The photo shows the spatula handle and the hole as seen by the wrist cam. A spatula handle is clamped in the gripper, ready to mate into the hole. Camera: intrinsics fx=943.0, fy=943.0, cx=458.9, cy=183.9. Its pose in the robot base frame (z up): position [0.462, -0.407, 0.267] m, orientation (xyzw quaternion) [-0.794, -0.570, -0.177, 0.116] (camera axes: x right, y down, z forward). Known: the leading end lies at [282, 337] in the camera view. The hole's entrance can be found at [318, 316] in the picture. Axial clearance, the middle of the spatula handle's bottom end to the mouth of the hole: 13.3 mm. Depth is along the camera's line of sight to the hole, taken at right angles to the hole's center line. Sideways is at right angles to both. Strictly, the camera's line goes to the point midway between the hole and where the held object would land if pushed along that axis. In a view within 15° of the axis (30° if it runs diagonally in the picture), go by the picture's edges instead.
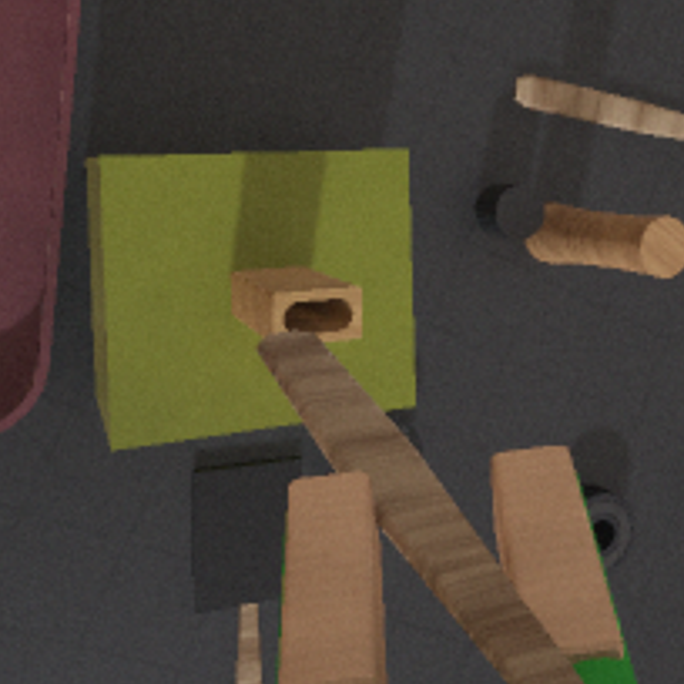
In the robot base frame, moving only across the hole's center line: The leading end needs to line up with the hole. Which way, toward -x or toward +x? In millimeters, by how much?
+x, 2.2 mm
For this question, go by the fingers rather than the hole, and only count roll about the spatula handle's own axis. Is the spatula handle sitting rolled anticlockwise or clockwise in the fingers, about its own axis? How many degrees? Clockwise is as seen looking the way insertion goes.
clockwise, 6°
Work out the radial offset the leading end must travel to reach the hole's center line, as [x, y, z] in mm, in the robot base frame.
[2.2, 10.0, 0.0]
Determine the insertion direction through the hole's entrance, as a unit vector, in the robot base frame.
[0.00, 0.00, -1.00]
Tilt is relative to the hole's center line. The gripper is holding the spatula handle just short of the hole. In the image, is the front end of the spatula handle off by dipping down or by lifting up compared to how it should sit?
up
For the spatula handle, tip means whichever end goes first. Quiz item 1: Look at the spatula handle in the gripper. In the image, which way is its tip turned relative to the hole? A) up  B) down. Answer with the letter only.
A
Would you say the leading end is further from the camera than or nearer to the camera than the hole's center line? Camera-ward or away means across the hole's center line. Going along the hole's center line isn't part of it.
nearer
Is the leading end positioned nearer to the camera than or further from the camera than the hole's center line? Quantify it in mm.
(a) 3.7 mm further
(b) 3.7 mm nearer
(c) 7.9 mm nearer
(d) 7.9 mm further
c
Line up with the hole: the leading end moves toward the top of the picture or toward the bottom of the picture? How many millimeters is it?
up, 6.4 mm
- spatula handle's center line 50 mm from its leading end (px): [377, 462]
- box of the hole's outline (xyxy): [283, 298, 352, 335]
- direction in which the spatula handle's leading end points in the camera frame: [-0.40, -0.16, 0.90]
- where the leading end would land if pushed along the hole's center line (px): [265, 325]
